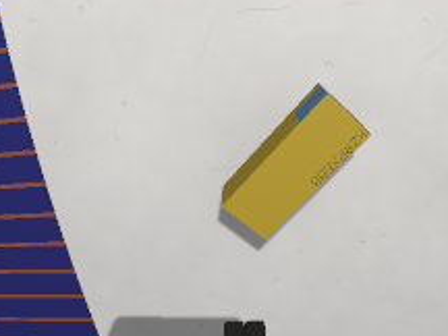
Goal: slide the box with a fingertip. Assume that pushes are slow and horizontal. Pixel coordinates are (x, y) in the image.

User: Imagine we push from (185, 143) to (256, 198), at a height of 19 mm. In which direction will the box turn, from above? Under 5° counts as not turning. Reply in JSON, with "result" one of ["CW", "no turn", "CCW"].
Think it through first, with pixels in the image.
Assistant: In the image, it goes mostly right.
The center of mass is at (292, 161). Projected to the push's height, it's at (294, 166).
The push's line passes below the center of mass.
Pushing right, below the center of mass, turns it counterclockwise.
Answer: {"result": "CCW"}
